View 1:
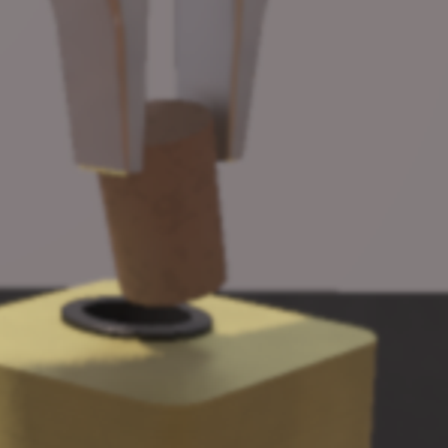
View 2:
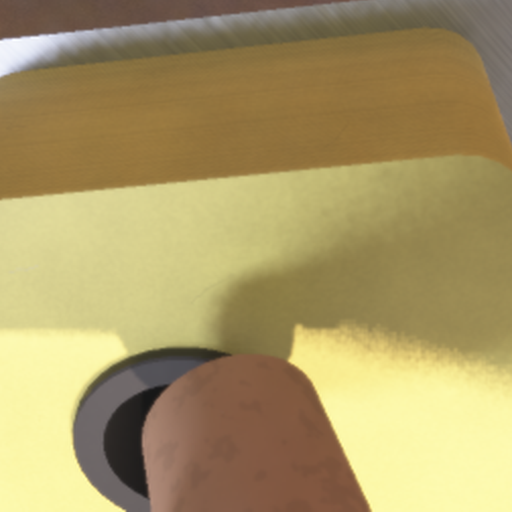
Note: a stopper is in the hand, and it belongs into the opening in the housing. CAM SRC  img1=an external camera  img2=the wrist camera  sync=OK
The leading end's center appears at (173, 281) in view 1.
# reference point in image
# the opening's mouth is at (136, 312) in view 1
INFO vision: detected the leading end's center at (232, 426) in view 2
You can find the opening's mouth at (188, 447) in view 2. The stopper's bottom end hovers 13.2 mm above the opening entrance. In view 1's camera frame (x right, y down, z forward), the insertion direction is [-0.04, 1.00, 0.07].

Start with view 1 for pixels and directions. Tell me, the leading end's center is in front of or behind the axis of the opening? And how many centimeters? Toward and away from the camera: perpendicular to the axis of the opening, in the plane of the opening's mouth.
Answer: 1.9 cm in front
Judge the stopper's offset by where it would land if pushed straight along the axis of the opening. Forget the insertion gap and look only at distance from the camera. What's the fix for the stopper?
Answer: Move it away from the camera.
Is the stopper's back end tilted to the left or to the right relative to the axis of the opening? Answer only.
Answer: Left
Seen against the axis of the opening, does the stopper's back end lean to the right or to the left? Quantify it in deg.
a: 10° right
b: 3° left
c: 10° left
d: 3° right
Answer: c
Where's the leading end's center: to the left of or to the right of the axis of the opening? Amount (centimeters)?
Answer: 0.9 cm right
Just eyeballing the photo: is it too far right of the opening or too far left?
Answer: It's too far right.
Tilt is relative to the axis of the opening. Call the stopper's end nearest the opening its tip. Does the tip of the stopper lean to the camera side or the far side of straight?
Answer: It leans to the far side, by 13°.
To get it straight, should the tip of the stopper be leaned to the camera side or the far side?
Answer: Lean it 13° to the camera side.
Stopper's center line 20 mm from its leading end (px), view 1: (162, 207)
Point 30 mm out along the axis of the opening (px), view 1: (142, 197)
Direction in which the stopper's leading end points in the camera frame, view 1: [0.17, 0.95, 0.26]
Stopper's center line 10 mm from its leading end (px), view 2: (248, 478)
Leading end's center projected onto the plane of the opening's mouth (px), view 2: (237, 363)
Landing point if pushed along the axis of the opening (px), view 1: (170, 333)
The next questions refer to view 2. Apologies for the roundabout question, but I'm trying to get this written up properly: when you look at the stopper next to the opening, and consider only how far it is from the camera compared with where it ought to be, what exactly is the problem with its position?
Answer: It's too close to the camera
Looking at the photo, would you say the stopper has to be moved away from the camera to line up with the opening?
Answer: Yes
